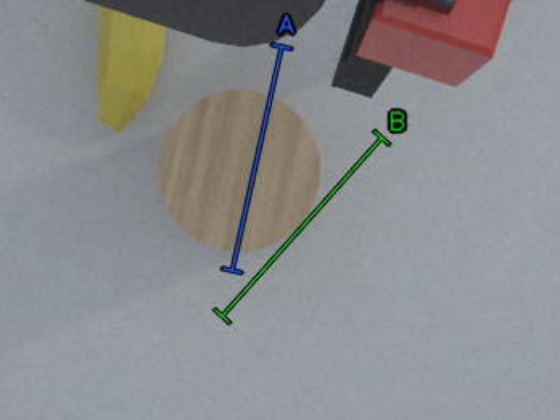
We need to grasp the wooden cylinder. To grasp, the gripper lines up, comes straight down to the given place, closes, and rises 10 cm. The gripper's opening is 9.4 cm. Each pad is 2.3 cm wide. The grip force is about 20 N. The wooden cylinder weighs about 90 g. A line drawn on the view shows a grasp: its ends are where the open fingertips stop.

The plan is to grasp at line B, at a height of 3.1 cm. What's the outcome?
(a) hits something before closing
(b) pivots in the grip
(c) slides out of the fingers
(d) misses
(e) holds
c
